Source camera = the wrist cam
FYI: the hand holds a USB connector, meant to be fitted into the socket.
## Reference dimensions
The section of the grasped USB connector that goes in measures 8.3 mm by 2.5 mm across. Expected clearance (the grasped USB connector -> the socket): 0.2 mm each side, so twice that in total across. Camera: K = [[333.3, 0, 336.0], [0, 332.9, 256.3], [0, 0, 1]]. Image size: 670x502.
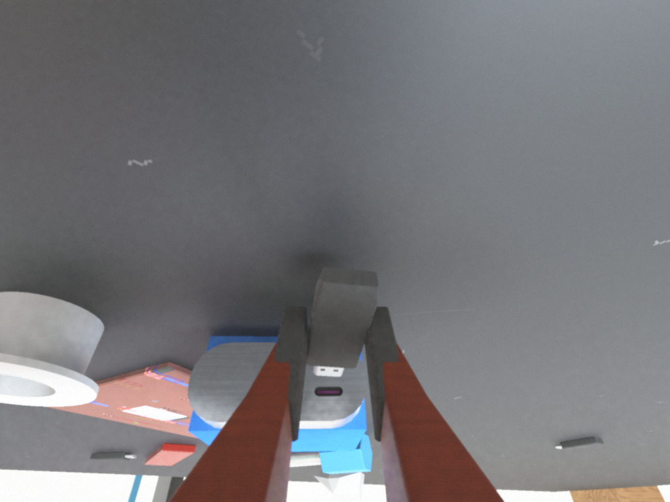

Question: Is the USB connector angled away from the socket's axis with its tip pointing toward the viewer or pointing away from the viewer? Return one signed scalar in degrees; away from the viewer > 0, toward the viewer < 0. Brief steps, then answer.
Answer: If it were straight, the USB connector would be seen about 19° from end-on
It's seen about 31° from end-on
Its rear end leans 31 - 19 = 12° away from the viewer, so its tip points toward the viewer
So: -12
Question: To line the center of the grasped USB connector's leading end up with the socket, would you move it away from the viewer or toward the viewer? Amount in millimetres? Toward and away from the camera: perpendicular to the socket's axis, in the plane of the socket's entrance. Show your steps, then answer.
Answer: Tip at (327, 372), socket at (328, 391)
Gap along the axis ≈ 9.3 mm
Pushed straight in, it lands at (327, 382)
Its miss has a component of 8.3 px away from the viewer
Scale that way ≈ 3.38 px/mm
Offset = 8.3 / 3.38 = 2.5 mm
So: 2.5 mm toward
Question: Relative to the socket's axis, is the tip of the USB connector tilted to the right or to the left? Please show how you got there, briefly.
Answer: Tip at (327, 372)
30 mm back along its center line: (344, 302)
If it were straight, that would be at (331, 324)
The difference has a component of 11.2 px to the right
At about 4.54 px/mm, that's 11.2 / 4.54 = 2.5 mm
Its rear end leans asin(2.5 / 30) = 5° that way, so its tip points to the left
So: left
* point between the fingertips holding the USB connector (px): (336, 325)
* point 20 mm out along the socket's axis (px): (331, 367)
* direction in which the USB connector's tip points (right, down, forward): [-0.14, 0.76, 0.64]
